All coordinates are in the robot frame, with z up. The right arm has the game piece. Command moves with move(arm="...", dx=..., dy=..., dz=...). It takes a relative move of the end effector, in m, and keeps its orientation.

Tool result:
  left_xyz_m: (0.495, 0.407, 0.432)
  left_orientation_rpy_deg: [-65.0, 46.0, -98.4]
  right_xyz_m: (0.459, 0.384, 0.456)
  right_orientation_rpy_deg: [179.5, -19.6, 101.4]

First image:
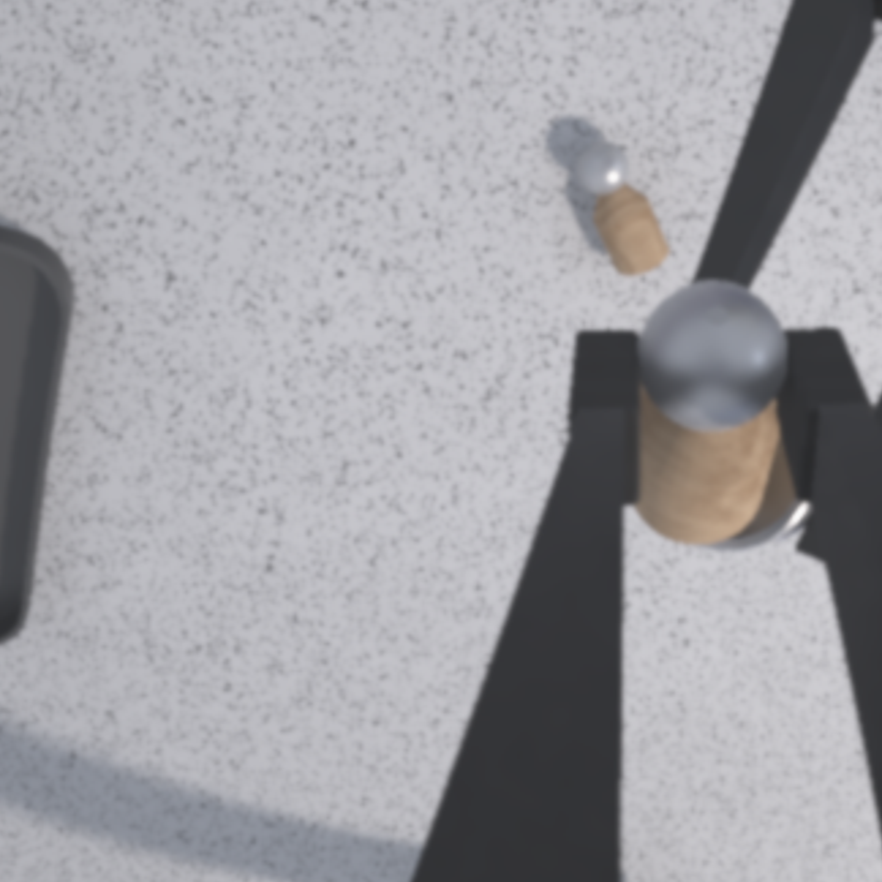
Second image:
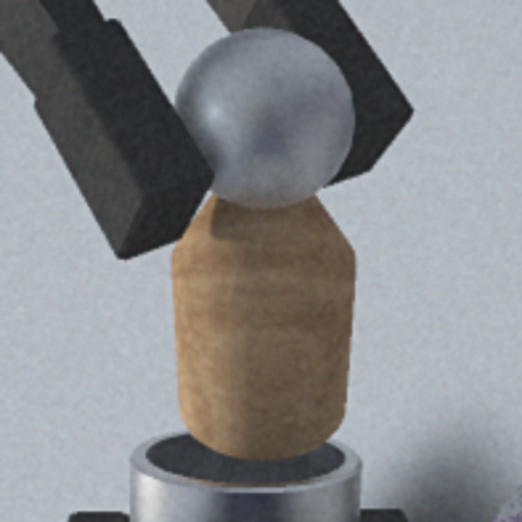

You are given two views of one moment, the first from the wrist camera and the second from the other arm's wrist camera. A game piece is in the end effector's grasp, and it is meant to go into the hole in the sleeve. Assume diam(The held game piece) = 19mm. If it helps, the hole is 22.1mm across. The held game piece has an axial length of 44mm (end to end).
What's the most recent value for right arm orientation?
[179.5, -19.6, 101.4]
